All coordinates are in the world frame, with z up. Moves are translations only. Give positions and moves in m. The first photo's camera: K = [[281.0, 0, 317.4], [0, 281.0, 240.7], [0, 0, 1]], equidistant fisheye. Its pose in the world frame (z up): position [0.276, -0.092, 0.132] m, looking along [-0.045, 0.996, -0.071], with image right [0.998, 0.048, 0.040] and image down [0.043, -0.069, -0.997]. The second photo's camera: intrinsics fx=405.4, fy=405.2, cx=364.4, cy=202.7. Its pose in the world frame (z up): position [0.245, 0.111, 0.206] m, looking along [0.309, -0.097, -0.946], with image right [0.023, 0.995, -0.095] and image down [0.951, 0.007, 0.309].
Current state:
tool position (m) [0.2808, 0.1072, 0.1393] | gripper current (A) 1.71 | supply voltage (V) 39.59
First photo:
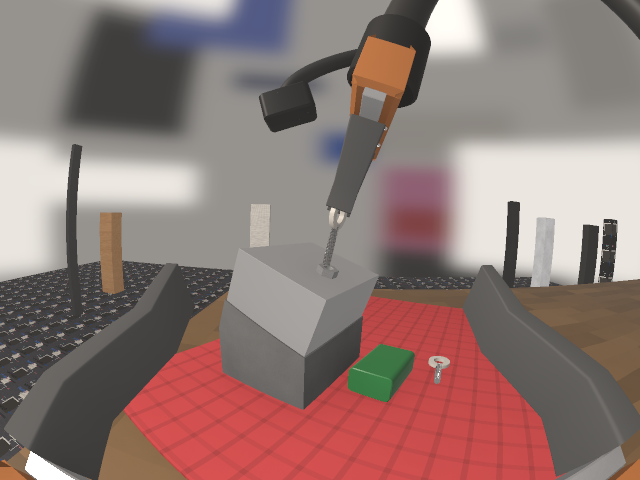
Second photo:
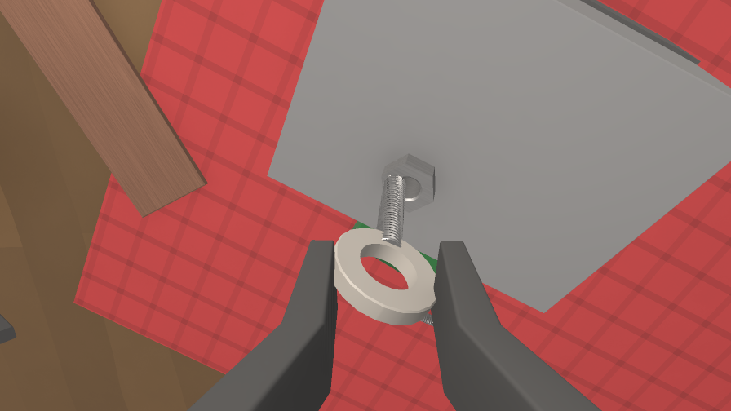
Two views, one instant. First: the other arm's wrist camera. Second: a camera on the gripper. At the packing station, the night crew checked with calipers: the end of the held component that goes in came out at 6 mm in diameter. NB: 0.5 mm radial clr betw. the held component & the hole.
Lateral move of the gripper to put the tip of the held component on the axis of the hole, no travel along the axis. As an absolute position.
[0.2834, 0.1103, 0.1390]
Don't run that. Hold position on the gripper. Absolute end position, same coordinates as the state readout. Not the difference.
[0.2808, 0.1072, 0.1393]
